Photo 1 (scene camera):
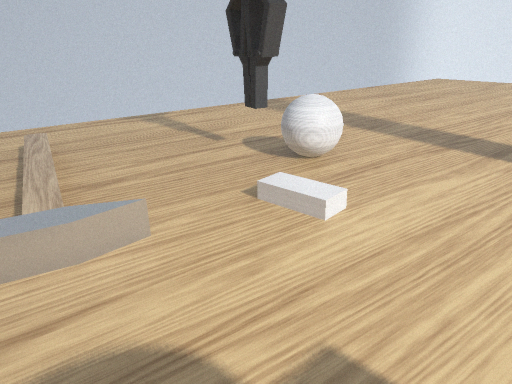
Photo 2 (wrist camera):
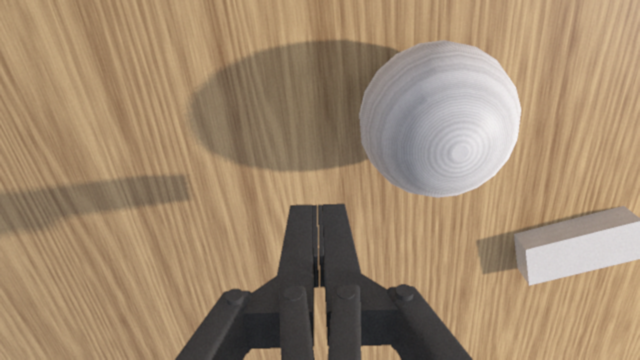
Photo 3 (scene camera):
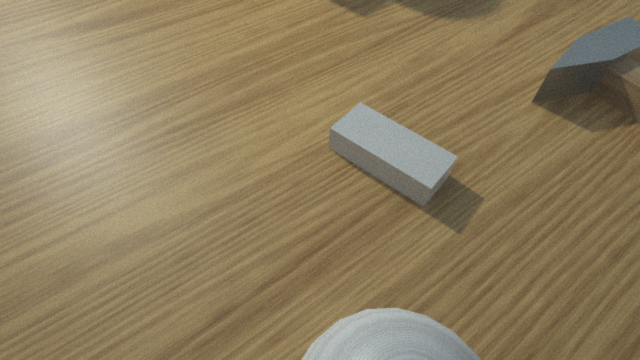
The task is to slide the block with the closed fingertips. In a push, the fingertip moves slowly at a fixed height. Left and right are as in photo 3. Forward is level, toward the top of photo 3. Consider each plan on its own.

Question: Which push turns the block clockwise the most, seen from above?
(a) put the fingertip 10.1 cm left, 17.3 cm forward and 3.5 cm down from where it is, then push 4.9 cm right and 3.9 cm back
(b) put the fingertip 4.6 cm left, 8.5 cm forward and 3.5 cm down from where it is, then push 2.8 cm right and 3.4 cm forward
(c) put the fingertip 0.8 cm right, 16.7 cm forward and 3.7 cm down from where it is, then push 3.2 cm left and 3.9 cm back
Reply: (c)

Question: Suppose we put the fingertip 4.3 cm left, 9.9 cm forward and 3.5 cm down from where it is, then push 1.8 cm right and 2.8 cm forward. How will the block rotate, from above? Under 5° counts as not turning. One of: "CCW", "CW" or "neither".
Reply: CCW

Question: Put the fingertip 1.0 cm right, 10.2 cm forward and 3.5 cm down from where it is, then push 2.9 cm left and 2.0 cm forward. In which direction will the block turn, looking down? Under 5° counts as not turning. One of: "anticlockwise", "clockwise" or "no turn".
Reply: no turn
